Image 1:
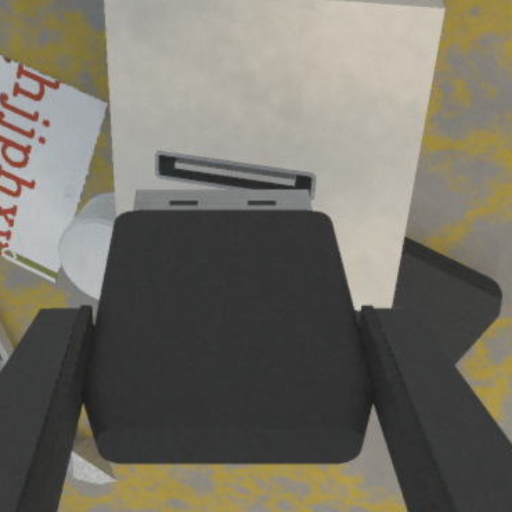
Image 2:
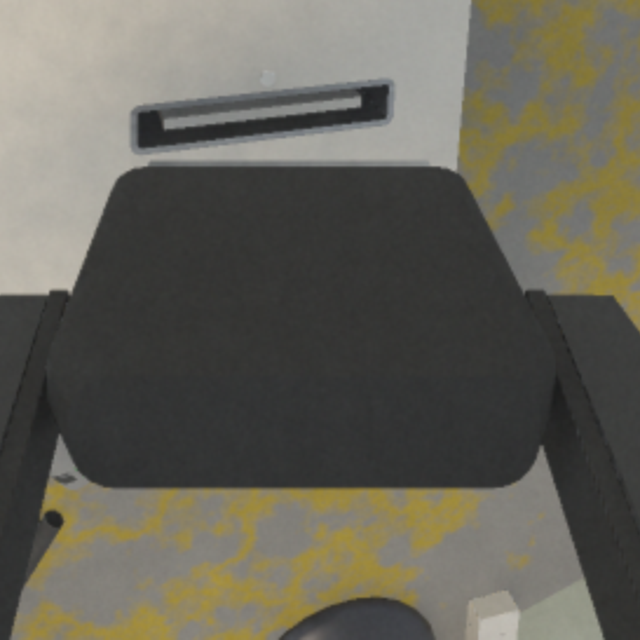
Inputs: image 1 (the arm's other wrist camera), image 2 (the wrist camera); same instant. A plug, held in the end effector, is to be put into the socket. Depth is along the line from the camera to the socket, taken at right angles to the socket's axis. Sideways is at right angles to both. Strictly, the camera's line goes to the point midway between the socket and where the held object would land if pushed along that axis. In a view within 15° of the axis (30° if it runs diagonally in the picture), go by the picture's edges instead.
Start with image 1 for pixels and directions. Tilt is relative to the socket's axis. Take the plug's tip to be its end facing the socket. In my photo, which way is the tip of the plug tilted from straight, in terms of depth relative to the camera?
Toward the camera

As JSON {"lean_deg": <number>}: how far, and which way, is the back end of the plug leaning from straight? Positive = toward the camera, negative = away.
{"lean_deg": -4}

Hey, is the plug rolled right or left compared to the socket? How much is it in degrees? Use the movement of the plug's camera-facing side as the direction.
0 deg

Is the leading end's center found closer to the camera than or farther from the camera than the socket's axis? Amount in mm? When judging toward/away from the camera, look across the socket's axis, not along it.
2.1 mm closer

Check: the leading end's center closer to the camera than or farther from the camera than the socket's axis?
Closer

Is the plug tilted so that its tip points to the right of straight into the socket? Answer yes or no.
no

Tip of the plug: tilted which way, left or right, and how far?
17° to the left
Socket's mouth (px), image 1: (232, 175)
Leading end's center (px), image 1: (221, 197)
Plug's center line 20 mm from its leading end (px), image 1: (224, 280)
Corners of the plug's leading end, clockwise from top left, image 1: (136, 188), (308, 188), (305, 207), (137, 207)
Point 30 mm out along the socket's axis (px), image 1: (193, 263)
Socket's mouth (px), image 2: (266, 115)
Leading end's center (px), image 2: (288, 179)
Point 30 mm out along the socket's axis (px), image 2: (344, 254)
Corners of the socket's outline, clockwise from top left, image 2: (136, 112), (389, 84), (386, 119), (137, 149)
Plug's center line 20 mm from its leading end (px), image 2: (293, 259)
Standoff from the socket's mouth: 12.1 mm
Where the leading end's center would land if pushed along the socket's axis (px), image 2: (262, 130)
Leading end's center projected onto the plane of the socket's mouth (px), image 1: (235, 167)

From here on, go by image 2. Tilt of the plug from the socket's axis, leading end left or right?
Right

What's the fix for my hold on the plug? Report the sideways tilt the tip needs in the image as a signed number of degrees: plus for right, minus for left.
-9°
